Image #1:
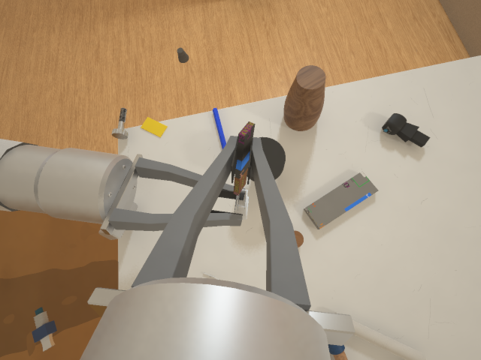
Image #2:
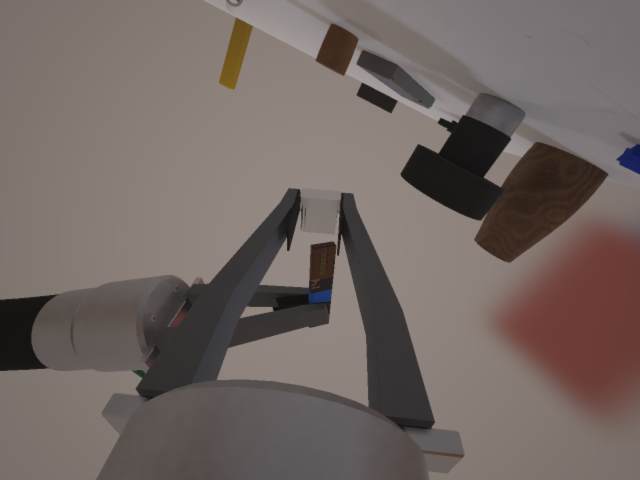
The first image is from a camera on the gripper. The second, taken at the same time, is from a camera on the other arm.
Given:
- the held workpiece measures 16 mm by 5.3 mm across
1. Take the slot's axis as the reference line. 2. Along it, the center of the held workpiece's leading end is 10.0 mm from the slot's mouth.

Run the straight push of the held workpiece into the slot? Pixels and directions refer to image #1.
Not yet. Swing the held workpiece's rear end 4° left, pivoting on its tip. Roll it 23° counterclockwise, as seen from its rear end. Move the held workpiece 2 mm right and 4 mm towards the camera. Then slide it straight in.
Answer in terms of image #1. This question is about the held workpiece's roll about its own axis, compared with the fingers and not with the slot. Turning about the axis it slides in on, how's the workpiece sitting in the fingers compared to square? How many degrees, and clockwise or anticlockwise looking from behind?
23 degrees clockwise
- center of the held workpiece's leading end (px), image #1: (239, 188)
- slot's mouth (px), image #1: (241, 197)
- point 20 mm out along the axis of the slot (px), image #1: (242, 186)
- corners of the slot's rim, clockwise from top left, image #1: (239, 190), (245, 191), (244, 205), (237, 205)
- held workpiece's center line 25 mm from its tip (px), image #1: (241, 173)
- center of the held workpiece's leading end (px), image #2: (323, 244)
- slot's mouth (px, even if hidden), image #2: (318, 228)
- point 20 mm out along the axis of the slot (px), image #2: (316, 254)
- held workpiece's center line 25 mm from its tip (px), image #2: (321, 273)
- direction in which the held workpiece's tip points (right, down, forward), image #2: [0.05, -0.81, -0.58]
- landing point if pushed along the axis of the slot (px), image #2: (324, 231)
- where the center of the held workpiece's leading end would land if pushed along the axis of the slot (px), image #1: (239, 194)
